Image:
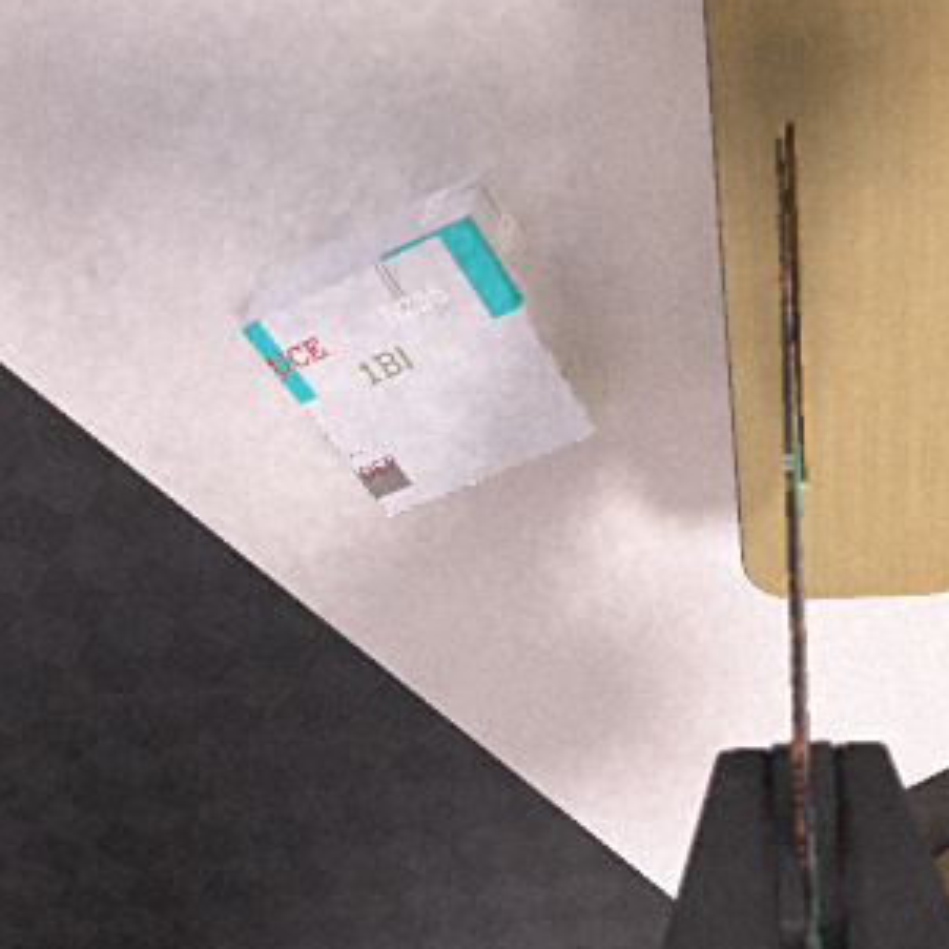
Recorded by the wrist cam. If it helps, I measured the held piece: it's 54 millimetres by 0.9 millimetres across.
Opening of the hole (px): (795,321)
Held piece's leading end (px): (789,321)
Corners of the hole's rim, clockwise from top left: (784,134), (794,133), (805,477), (796,478)
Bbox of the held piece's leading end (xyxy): [775, 146, 799, 463]
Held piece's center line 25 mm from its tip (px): (793,453)
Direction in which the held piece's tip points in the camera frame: [-0.01, -0.76, 0.65]
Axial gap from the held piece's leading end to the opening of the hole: 5.4 mm
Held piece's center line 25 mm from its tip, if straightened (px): (793,429)
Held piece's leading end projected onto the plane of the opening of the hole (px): (788,300)
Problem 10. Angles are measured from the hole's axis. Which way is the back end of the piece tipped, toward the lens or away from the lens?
Away from the lens
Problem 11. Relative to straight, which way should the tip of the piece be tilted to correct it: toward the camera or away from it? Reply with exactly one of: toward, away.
away
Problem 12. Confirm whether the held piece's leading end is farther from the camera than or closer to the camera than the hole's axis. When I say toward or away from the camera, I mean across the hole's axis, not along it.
Closer
